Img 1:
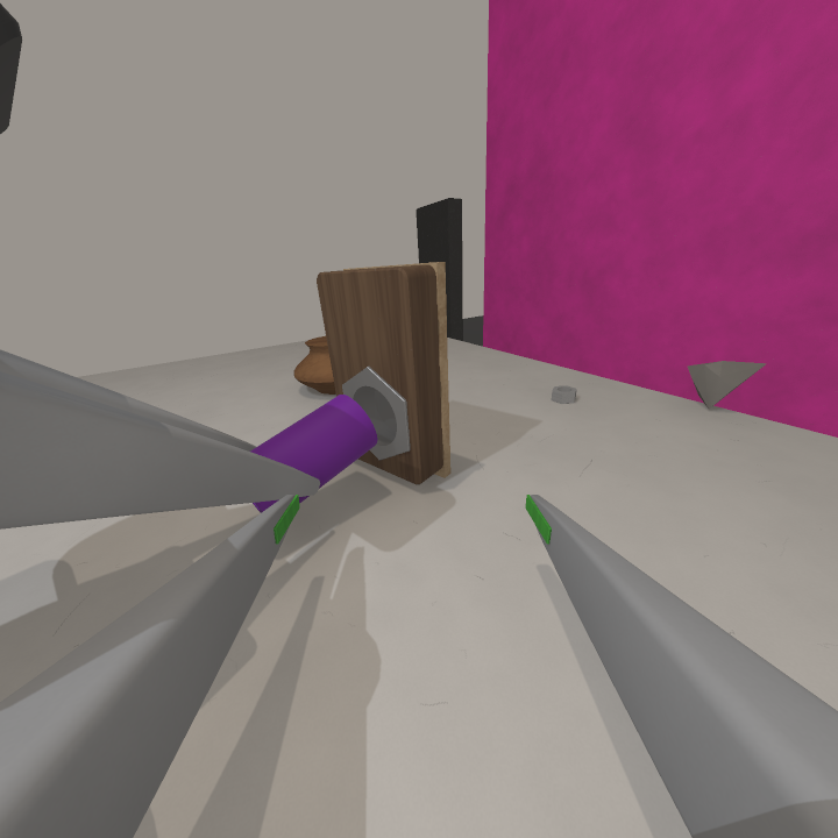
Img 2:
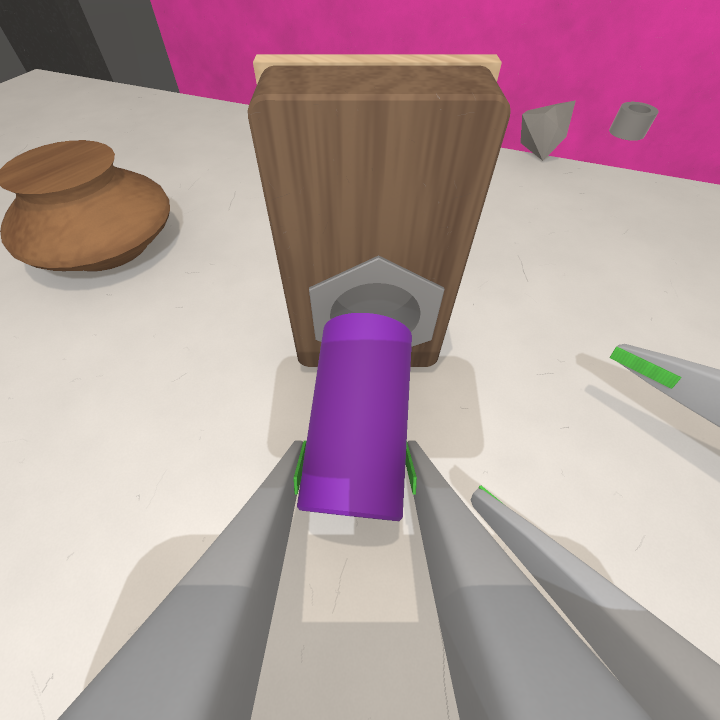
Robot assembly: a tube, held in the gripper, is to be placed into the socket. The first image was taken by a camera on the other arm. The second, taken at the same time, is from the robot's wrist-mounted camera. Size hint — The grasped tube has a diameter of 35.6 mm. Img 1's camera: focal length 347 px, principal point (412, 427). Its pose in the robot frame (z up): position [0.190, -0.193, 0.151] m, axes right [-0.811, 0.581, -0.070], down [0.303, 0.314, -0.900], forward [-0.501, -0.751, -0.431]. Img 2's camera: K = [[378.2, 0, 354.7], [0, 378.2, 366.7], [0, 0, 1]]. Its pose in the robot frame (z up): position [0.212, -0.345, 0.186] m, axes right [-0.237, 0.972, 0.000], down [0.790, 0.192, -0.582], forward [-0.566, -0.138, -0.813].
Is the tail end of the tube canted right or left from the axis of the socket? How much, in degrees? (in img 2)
left, 7°
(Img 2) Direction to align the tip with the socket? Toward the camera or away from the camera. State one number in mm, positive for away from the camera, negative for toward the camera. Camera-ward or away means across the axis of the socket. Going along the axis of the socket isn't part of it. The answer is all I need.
0.6
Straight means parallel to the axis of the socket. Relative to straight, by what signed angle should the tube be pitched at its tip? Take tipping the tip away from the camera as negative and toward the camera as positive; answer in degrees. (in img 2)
-13°
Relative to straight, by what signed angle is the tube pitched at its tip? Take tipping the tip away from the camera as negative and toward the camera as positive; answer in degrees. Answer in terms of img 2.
+13°
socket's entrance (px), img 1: (373, 416)
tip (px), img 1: (356, 421)
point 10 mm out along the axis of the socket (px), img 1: (360, 422)
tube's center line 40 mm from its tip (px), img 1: (297, 462)
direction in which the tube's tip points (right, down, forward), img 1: [0.69, -0.54, 0.48]
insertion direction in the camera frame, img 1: [0.65, -0.37, 0.66]
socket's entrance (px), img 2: (375, 317)
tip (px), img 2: (367, 335)
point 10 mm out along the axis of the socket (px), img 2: (375, 335)
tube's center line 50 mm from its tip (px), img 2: (354, 461)
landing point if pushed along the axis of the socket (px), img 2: (366, 316)
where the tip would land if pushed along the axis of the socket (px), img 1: (369, 414)
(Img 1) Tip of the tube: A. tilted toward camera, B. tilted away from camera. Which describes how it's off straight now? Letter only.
A
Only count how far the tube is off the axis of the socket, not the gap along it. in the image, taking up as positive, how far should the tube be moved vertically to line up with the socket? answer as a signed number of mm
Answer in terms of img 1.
-2.0 mm
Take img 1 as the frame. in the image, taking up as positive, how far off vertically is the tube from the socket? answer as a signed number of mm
+2.0 mm
